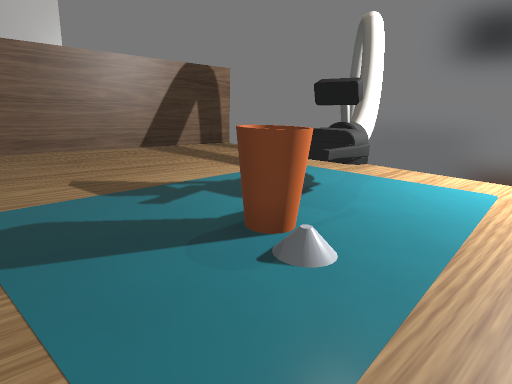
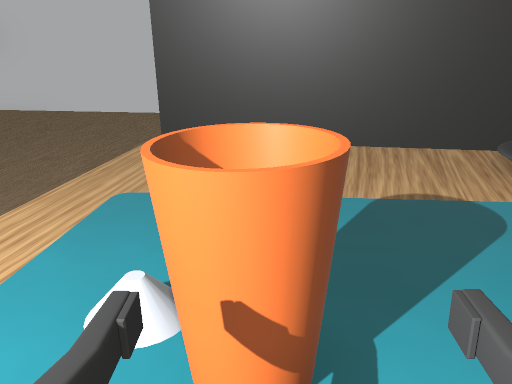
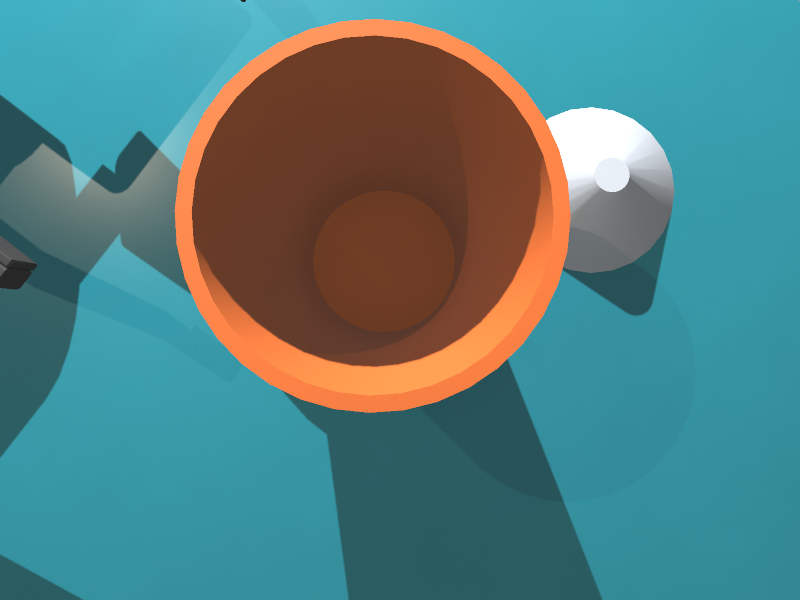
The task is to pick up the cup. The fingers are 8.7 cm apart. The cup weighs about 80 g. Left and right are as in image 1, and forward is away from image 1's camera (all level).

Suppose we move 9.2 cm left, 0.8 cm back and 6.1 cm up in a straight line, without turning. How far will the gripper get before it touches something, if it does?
About 4.8 cm
